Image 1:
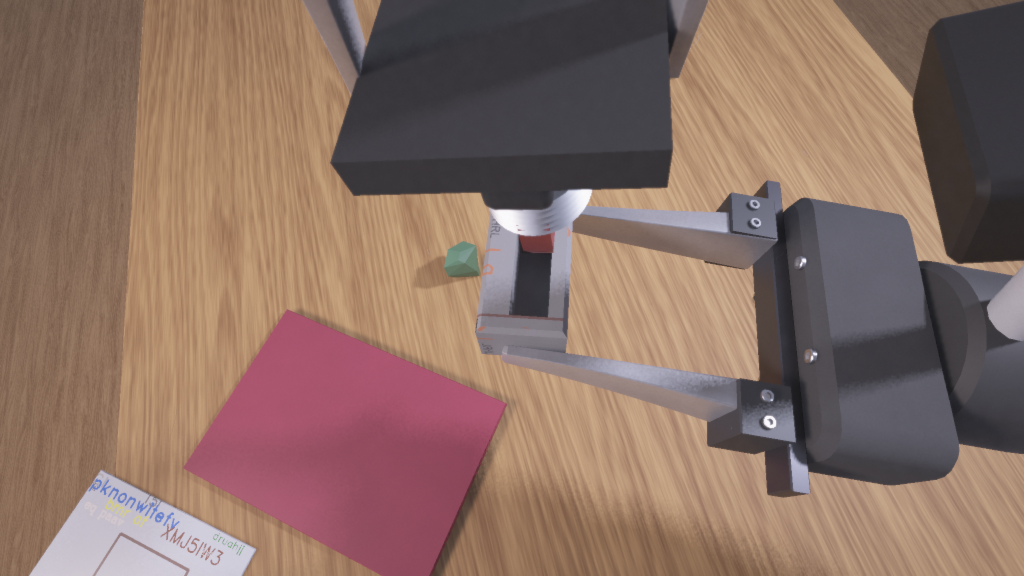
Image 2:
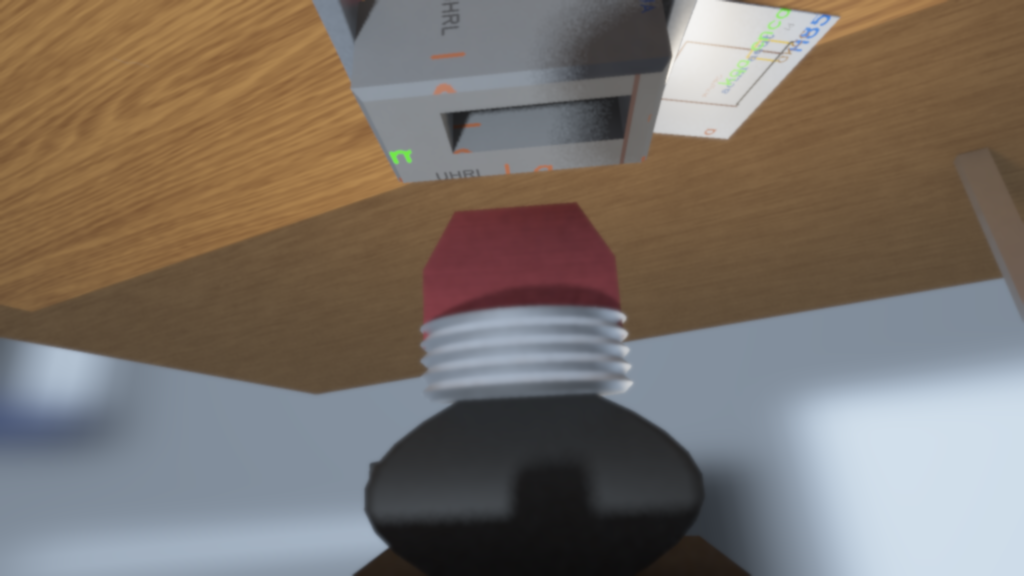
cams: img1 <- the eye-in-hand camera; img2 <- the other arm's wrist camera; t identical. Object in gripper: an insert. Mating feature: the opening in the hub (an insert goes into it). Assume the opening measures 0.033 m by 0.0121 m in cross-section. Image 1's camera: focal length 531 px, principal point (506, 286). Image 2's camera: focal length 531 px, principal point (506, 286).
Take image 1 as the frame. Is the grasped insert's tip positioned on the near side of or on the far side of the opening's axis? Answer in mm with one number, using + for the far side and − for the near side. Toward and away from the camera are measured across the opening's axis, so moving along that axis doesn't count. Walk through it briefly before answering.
Image 1: tip at (546, 224), opening at (532, 269)
Image 2: tip at (516, 213), opening at (536, 126)
Let g be the gap along the axis, d the offset away from image 1's camera, and s the offset to the right in image 1
s ≈ 4.5 mm
In image 1 it looks 12.8 mm out along the axis: 0.48 g + 0.88 d - 0.02 s = 12.8
In image 2 it looks 13.1 mm out along the axis: 0.79 g + 0.05 d - 0.61 s = 13.1
Solving: g = 19.8 mm, d = 3.8 mm
Final answer: 3.8

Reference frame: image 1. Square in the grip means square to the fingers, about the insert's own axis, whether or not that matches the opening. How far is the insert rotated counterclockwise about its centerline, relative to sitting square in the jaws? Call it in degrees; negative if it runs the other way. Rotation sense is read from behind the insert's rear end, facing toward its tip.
-8

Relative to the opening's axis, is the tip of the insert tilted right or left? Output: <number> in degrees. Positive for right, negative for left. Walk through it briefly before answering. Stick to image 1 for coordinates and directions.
Tip at (546, 224)
50 mm back along its center line: (519, 91)
If it were straight, that would be at (547, 91)
The difference has a component of 27.9 px left
At about 4.83 px/mm, that's 27.9 / 4.83 = 5.8 mm
Its rear end leans asin(5.8 / 50) = 7° that way, so its tip points right
Final answer: 7

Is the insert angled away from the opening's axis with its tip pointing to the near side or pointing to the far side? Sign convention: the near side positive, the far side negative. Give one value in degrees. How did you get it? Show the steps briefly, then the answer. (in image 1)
If it were straight, the insert would be seen about 33° from end-on
It's seen about 34° from end-on
Its rear end leans 34 - 33 = 1° to the far side, so its tip points to the near side
Final answer: 1
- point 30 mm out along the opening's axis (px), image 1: (530, 216)
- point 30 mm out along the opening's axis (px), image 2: (546, 278)
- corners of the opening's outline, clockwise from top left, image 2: (439, 113), (631, 94), (623, 138), (453, 154)
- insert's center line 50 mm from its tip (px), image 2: (535, 550)
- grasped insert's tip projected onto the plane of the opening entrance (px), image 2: (511, 113)
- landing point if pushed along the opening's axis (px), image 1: (545, 258)
